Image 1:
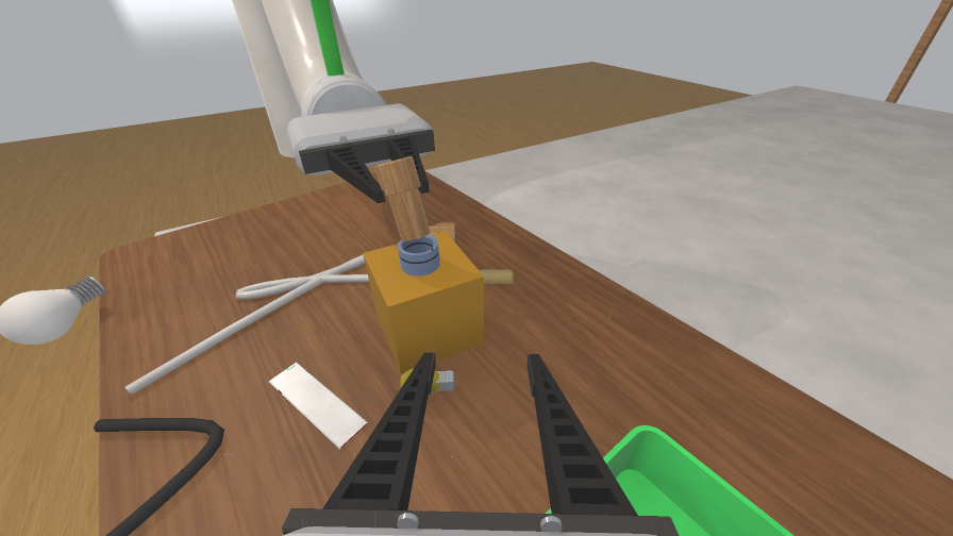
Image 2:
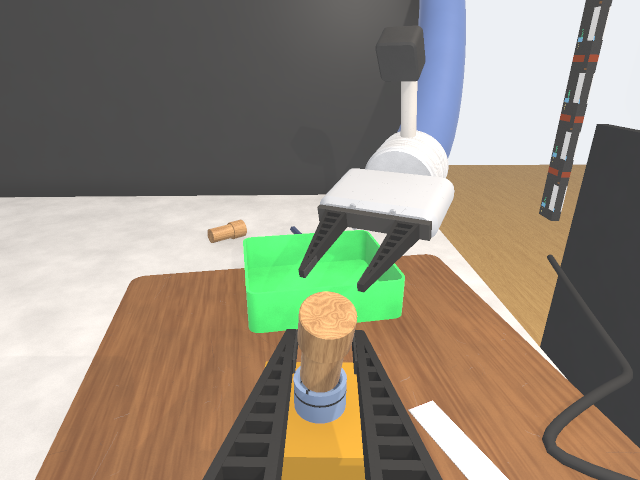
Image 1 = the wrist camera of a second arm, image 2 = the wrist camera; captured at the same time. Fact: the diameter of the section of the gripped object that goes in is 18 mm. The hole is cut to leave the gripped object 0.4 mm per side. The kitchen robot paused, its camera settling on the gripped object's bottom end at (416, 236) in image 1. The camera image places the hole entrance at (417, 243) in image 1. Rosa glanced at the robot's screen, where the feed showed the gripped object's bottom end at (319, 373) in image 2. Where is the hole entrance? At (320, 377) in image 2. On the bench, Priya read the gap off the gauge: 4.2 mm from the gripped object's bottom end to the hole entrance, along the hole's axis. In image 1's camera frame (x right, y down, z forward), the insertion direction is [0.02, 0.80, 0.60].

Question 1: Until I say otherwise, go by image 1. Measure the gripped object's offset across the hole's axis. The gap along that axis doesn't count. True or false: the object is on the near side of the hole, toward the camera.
False

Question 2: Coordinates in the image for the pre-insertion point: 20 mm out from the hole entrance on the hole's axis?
(414, 214)

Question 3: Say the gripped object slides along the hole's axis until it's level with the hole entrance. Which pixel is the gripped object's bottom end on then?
(416, 241)

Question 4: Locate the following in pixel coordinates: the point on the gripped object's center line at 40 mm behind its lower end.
(396, 170)

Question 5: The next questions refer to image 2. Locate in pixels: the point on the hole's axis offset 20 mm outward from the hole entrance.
(320, 341)

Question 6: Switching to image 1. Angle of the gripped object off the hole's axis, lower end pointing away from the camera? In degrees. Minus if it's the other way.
-19

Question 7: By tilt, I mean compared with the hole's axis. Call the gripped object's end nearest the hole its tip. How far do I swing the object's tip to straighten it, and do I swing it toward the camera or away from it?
19°, away from the camera

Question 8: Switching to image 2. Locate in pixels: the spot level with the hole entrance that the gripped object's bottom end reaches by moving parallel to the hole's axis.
(319, 381)

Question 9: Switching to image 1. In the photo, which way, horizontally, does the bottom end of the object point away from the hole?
Right

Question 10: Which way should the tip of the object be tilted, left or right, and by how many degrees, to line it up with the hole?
Left, 9 degrees

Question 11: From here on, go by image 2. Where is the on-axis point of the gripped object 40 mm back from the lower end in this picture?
(327, 321)
